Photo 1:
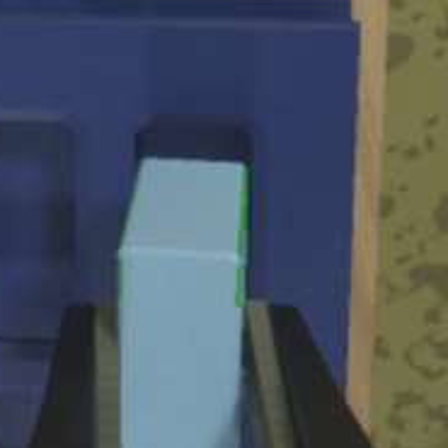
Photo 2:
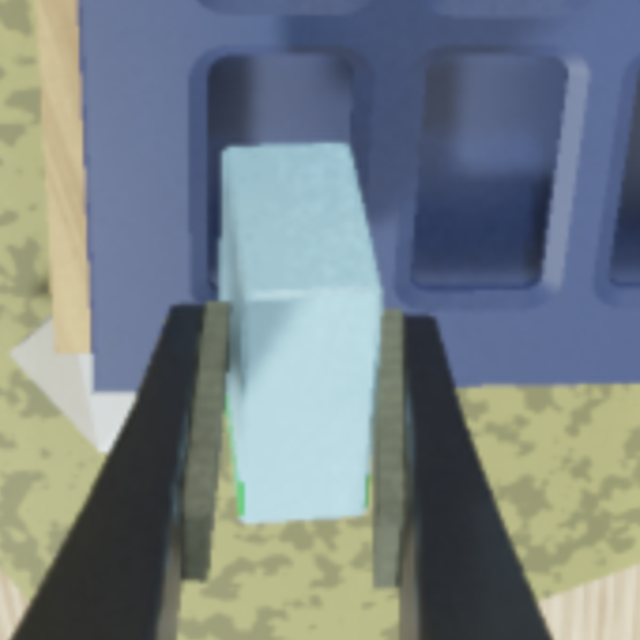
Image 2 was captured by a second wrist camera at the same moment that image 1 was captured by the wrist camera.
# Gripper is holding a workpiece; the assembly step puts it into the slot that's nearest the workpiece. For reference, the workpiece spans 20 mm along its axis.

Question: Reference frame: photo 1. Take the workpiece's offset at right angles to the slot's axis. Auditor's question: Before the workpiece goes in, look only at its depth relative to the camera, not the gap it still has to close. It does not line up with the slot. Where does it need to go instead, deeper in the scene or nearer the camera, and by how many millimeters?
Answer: Deeper in the scene, 1.3 mm
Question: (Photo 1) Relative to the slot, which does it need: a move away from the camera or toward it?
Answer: away
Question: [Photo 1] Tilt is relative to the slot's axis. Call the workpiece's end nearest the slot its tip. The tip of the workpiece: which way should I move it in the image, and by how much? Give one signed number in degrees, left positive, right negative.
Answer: 3°
